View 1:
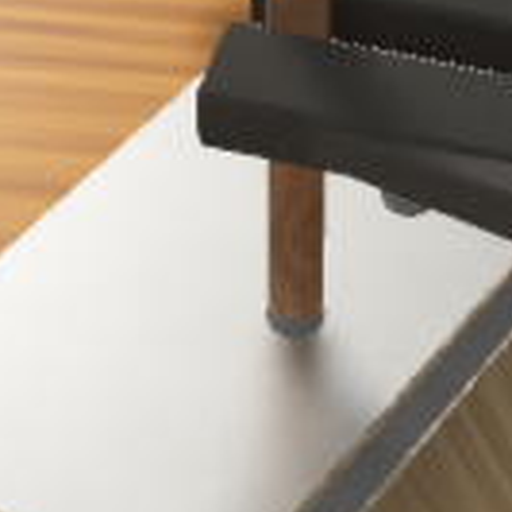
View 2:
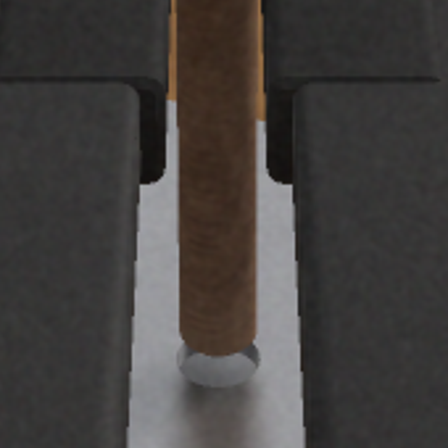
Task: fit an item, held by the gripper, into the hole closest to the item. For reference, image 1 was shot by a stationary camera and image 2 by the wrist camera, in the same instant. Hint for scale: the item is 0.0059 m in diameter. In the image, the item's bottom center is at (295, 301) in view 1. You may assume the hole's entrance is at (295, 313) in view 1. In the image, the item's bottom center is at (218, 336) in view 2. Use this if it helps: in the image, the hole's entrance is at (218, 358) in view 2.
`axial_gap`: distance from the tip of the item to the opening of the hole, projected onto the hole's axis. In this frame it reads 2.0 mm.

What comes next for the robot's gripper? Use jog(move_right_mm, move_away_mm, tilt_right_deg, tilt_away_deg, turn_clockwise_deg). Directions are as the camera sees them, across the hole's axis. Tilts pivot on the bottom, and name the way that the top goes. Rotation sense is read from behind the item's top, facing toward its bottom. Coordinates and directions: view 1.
jog(0.0, 0.0, 0, 0, 0)
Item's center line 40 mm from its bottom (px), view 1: (297, 34)
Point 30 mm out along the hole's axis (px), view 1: (295, 121)
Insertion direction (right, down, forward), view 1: [-0.04, 0.72, 0.69]
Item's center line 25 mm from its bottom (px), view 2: (216, 51)
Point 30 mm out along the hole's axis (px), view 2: (217, 13)
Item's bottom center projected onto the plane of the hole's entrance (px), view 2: (218, 358)
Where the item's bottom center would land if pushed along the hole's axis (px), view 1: (295, 313)
